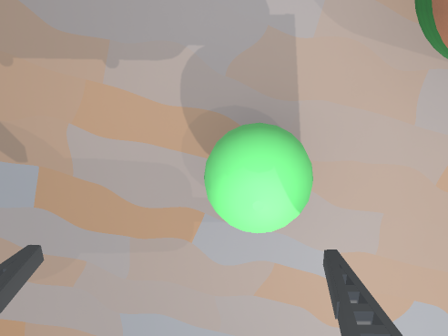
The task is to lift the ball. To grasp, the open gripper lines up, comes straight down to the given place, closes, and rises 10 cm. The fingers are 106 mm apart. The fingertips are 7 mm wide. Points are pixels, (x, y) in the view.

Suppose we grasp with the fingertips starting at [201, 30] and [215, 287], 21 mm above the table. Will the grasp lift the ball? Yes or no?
No
